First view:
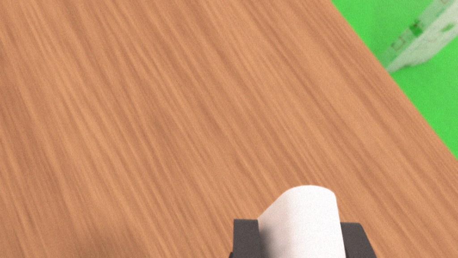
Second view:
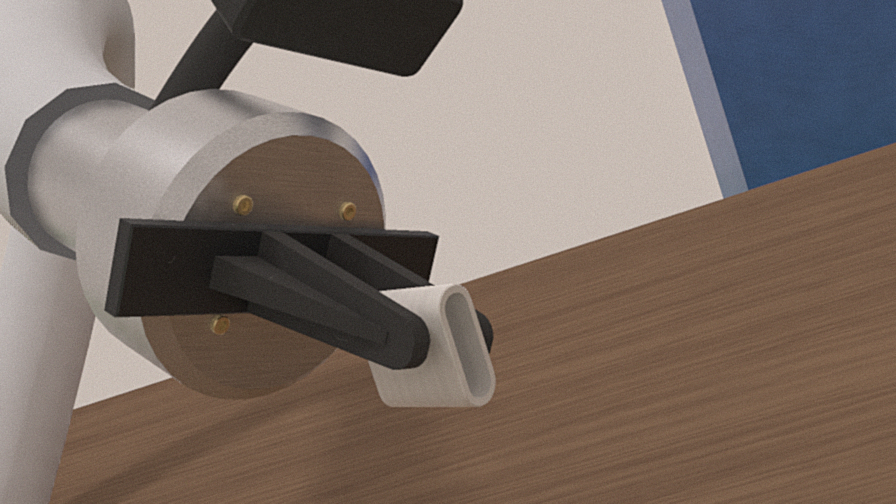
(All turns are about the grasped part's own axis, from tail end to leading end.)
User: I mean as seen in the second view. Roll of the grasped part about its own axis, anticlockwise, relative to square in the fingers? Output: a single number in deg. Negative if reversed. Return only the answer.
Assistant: 21
